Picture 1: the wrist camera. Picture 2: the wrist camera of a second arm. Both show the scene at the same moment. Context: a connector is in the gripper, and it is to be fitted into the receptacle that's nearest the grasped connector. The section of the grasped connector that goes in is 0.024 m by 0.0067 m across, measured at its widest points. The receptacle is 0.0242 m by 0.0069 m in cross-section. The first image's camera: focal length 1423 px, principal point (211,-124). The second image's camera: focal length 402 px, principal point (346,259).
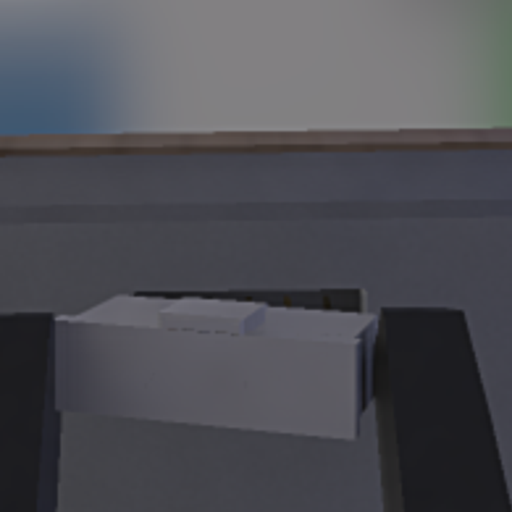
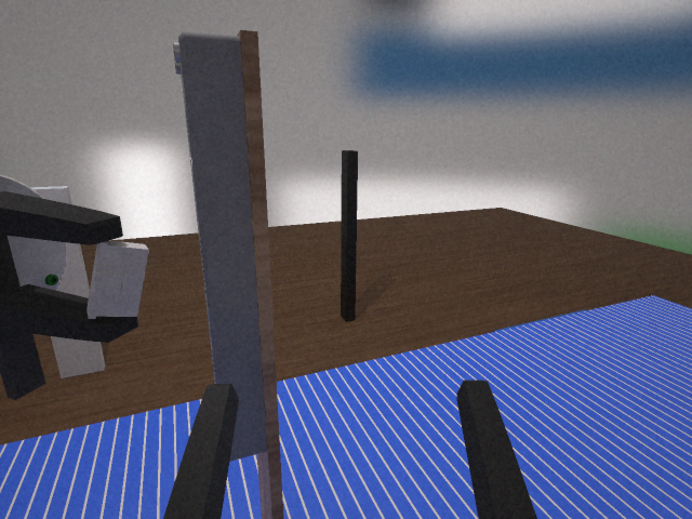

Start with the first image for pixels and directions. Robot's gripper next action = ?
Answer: Tilt the connector's rear end 16 degrees to the right and 15 degrees away from the viewer, pivoting on its leading end. Move the connector 0.0006 m to the right and 0.0074 m away from the viewer. Then guide it straight in.

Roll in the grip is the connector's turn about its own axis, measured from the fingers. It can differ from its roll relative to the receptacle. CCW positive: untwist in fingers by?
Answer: +2°
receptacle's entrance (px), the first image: (249,322)
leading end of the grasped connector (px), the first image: (244,342)
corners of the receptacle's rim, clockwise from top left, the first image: (133,292), (365,288), (365,351), (134,355)
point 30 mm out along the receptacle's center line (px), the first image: (260,478)
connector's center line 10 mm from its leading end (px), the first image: (213,366)
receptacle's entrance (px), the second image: (203,269)
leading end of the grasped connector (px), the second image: (141,280)
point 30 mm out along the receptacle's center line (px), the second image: (113,279)
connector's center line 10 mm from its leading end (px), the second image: (108,278)
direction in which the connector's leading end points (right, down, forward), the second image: [0.78, 0.10, 0.62]
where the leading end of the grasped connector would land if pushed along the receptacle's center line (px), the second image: (204,273)
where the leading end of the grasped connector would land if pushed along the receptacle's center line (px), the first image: (239,254)

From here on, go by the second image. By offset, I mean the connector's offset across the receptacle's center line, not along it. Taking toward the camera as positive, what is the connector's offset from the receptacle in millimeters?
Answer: 7.3 mm
